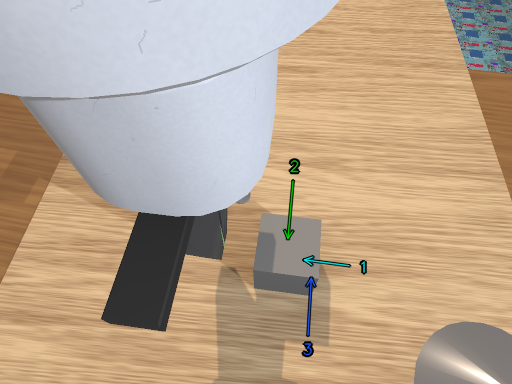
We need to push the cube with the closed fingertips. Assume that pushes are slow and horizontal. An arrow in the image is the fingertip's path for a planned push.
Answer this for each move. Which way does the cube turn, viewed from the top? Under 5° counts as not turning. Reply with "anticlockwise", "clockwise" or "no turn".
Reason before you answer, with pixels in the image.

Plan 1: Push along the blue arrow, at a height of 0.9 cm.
Center of mass: [286, 255]
Path: [307, 335] to [311, 278]
Looking along the push, its line passes 1.3 cm right of the center of mass.
Pushing on the right turns it counterclockwise.
Answer: anticlockwise
